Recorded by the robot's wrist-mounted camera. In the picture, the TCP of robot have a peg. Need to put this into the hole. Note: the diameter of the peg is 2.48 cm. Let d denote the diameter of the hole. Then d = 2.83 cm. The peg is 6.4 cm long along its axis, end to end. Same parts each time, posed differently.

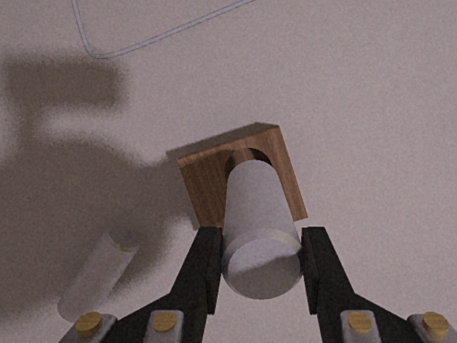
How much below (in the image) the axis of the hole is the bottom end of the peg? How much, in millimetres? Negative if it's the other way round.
-0.2
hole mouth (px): [248, 171]

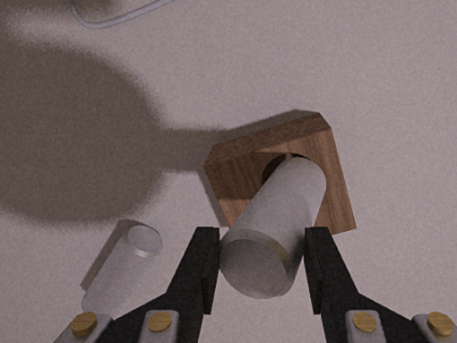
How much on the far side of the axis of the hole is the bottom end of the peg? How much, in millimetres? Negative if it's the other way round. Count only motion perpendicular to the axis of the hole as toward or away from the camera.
-0.7
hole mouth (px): [290, 180]

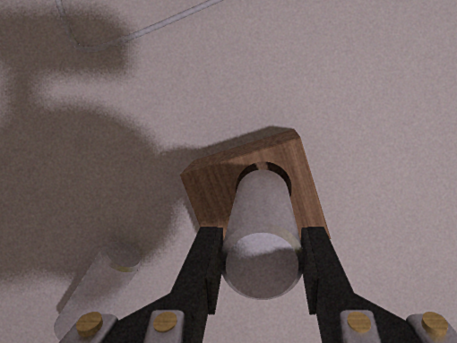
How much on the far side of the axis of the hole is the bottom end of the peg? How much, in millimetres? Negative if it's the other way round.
0.5
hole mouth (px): [263, 188]

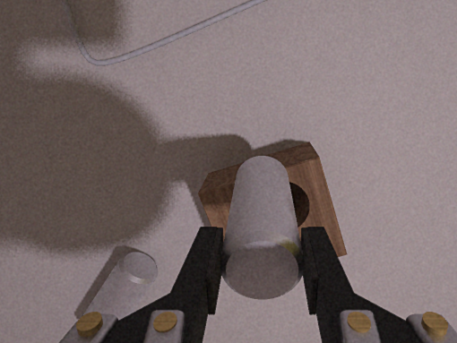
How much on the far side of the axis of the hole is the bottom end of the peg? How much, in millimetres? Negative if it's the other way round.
-17.3
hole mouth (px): [281, 207]

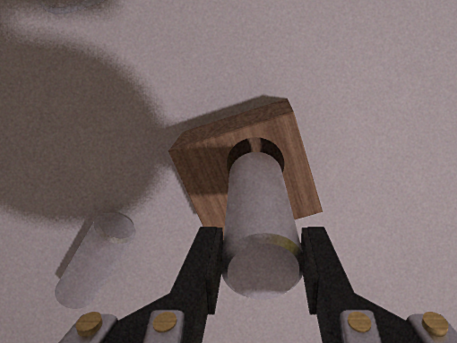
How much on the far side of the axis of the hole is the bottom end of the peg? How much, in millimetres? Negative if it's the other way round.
2.8
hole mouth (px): [255, 164]

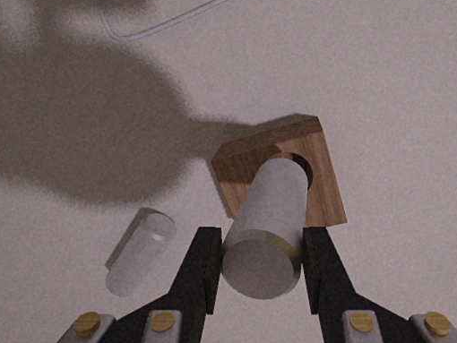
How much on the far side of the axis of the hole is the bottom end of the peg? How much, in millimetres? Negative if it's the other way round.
-6.3
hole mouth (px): [286, 176]

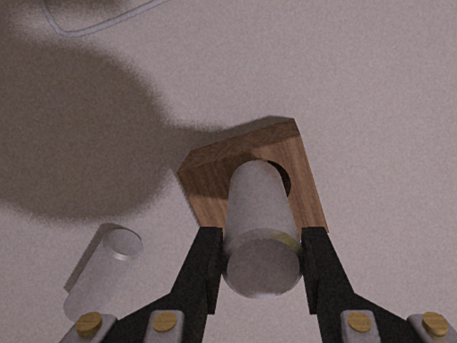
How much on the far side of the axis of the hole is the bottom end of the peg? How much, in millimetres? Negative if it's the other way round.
-2.7
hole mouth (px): [262, 186]
